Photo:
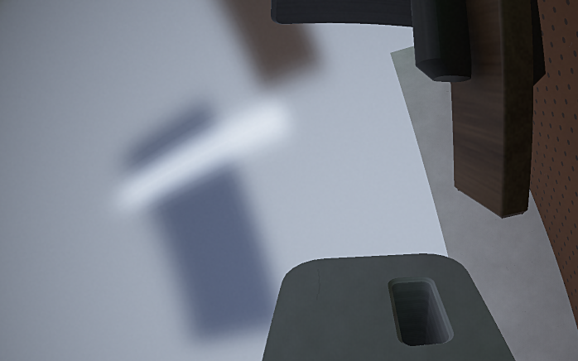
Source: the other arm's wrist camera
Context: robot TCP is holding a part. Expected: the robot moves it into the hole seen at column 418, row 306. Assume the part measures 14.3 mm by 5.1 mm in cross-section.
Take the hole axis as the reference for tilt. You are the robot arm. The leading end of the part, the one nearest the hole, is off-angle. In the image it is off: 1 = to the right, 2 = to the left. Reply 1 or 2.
1
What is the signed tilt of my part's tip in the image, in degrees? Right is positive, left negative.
4.9°
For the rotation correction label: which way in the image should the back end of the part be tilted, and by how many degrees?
Right, 4.9°
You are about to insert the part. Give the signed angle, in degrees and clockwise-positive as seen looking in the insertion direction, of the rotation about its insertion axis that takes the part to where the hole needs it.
+12.0°
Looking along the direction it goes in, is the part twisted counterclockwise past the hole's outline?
Yes.
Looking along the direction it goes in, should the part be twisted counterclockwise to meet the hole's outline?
No.
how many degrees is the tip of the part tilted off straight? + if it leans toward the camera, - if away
-1.9°
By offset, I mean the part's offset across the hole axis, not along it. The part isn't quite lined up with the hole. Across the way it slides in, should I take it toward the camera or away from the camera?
toward
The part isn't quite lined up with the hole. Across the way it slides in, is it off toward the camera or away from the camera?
away
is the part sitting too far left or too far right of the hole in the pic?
too far right
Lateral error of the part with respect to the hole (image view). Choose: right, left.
Right
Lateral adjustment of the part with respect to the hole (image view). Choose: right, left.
Left
